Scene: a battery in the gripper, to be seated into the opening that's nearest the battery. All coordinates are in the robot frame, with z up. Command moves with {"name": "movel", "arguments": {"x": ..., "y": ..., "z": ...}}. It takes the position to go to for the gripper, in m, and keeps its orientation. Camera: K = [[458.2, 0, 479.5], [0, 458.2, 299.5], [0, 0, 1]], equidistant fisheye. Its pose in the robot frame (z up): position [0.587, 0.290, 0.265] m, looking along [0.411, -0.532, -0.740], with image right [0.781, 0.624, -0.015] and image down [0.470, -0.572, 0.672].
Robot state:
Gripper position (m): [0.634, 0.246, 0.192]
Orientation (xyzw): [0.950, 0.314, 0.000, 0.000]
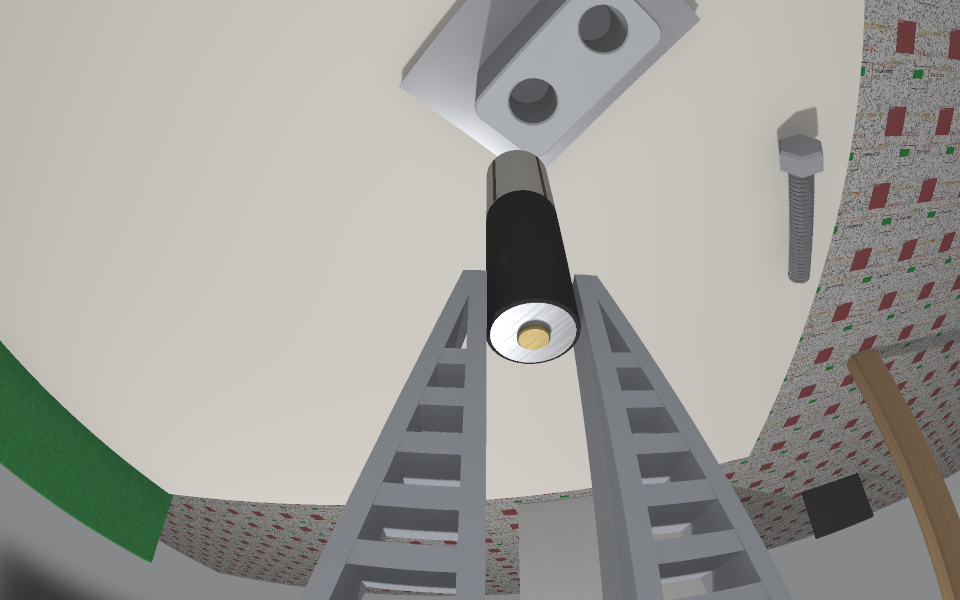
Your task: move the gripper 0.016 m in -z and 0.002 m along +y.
{"name": "movel", "arguments": {"x": 0.634, "y": 0.248, "z": 0.176}}
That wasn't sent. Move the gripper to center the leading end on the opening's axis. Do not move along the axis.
{"name": "movel", "arguments": {"x": 0.641, "y": 0.255, "z": 0.192}}
